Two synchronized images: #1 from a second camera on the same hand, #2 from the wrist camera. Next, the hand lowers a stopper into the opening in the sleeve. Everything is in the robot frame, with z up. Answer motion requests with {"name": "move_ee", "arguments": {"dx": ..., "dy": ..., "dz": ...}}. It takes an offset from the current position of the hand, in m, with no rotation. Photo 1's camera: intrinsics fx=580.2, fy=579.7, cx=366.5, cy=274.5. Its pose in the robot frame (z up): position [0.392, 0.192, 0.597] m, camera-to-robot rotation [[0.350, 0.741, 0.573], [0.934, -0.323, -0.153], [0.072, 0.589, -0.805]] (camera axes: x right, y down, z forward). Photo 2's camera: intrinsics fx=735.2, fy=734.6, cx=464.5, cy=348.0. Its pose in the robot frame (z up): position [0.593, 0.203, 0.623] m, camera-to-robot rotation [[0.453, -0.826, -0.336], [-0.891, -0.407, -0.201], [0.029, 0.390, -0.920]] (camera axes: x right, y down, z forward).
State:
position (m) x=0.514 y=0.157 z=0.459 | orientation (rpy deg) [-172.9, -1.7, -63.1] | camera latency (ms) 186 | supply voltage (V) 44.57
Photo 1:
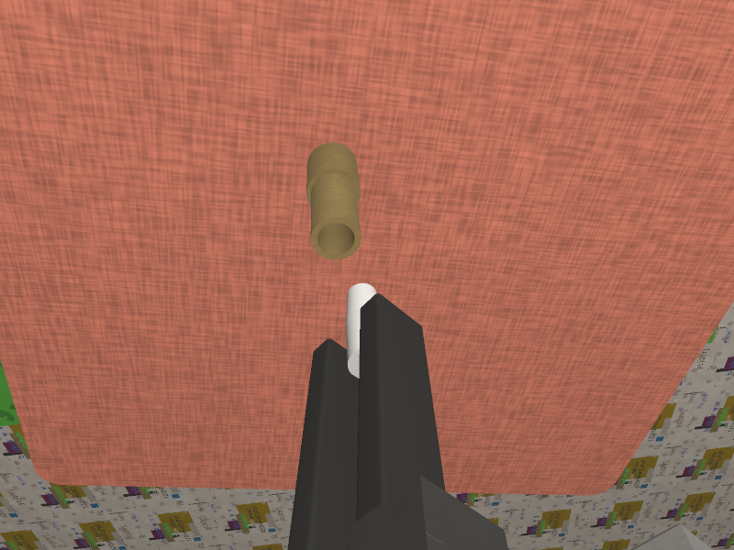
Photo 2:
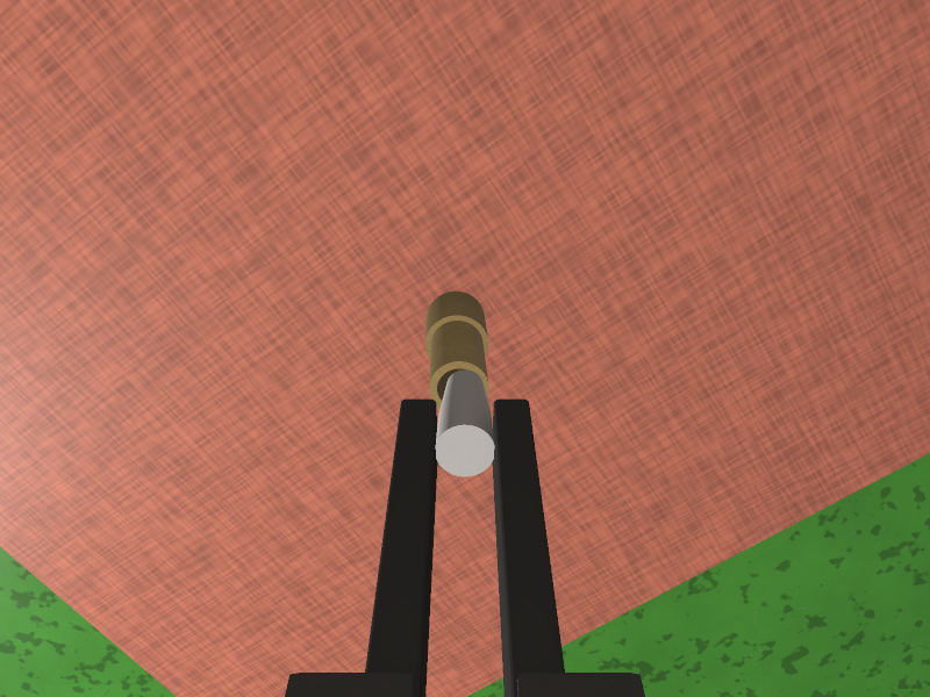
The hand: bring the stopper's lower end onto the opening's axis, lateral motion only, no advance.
{"name": "move_ee", "arguments": {"dx": -0.011, "dy": -0.004, "dz": 0.000}}
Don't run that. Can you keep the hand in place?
{"name": "move_ee", "arguments": {"dx": 0.000, "dy": 0.000, "dz": 0.000}}
